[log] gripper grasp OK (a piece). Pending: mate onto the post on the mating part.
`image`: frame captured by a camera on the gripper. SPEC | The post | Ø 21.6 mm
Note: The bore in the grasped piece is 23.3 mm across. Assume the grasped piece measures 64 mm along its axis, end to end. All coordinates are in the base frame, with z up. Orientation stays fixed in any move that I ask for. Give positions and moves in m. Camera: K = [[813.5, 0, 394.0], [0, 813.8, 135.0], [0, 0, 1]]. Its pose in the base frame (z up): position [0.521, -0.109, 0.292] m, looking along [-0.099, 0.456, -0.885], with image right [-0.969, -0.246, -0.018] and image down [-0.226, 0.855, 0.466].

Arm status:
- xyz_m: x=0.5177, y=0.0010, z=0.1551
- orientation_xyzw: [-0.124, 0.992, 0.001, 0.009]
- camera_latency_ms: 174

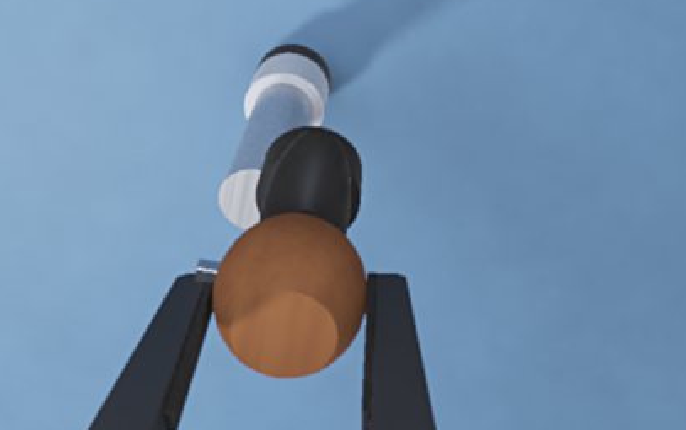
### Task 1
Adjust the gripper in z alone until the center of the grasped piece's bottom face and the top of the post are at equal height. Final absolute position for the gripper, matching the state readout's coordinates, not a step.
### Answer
x=0.5177, y=0.0010, z=0.1375
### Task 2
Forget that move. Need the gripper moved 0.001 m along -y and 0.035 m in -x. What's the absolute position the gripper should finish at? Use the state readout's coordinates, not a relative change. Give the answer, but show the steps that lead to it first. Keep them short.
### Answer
Now at x=0.5177, y=0.0010, z=0.1551
Move by x=-0.0350, y=-0.0010, z=0.0000
x: 0.5177 - 0.0350 = 0.4827
y: 0.0010 - 0.0010 = 0.0000
z: 0.1551 + 0.0000 = 0.1551
So: x=0.4827, y=0.0000, z=0.1551
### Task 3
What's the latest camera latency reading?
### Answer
174 ms
